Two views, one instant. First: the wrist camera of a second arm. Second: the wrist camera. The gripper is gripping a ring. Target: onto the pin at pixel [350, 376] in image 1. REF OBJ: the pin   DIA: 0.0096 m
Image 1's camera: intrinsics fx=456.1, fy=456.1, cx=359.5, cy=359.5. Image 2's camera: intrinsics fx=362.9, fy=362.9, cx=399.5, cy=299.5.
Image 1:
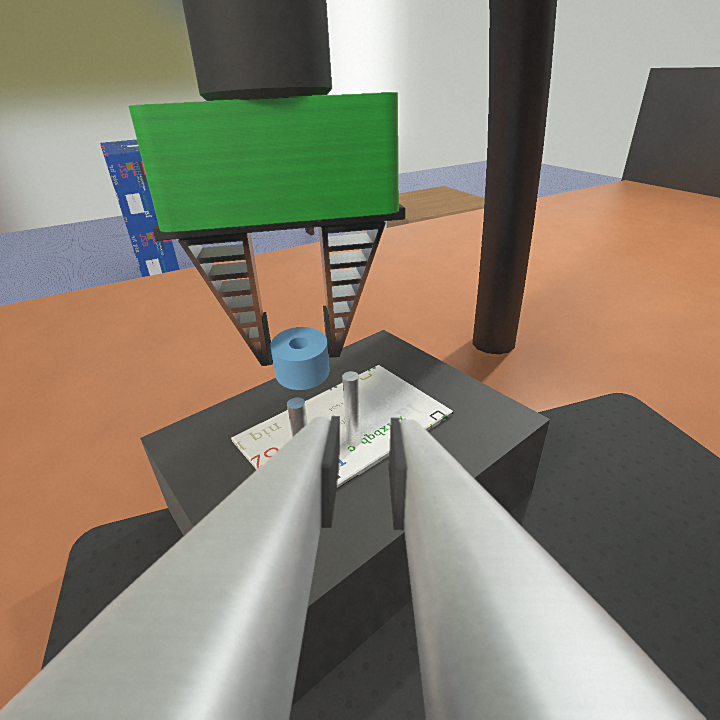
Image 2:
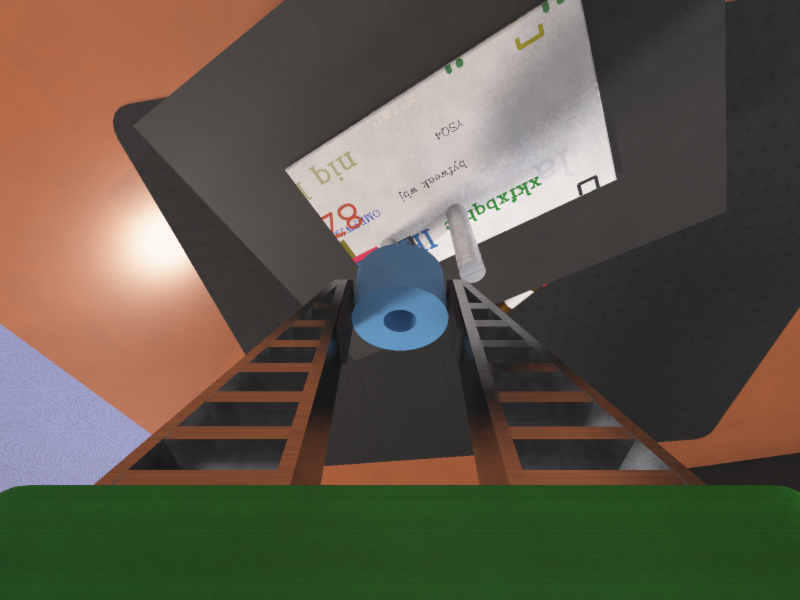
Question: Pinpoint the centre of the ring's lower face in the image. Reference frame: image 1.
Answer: [302, 371]
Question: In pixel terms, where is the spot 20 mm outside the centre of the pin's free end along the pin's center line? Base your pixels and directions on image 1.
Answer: [348, 346]
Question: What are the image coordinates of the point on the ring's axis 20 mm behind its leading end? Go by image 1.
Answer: [298, 343]
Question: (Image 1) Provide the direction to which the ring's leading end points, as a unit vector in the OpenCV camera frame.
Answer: [0.02, 0.77, 0.64]
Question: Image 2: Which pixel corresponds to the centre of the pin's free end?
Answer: [472, 272]
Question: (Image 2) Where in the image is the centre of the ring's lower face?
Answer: [400, 278]
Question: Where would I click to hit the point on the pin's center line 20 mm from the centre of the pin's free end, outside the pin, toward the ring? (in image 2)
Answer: [482, 306]
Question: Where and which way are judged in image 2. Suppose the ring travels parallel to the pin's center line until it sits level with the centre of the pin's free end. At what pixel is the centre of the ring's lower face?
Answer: [400, 268]
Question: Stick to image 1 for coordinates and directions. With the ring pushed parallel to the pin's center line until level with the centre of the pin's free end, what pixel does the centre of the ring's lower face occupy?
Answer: [303, 380]
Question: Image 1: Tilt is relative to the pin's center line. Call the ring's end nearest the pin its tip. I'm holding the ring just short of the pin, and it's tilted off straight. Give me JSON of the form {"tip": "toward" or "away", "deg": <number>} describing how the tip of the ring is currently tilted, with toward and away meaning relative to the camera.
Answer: {"tip": "away", "deg": 6.6}
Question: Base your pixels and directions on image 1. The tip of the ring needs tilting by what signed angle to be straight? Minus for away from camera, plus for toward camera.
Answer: +6.6°
